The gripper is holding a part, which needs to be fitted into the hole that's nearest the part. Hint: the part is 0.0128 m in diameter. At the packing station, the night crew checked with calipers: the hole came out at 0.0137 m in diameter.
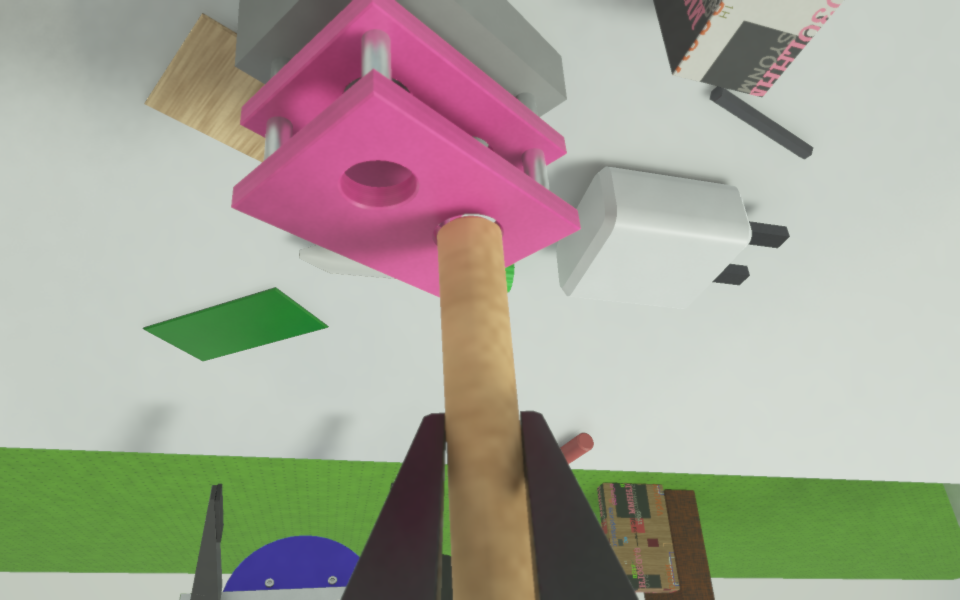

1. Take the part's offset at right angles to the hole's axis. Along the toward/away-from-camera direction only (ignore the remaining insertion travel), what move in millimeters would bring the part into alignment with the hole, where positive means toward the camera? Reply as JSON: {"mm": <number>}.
{"mm": -3.6}

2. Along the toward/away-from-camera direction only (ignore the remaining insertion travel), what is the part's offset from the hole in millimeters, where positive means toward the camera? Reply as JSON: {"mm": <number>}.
{"mm": 3.6}
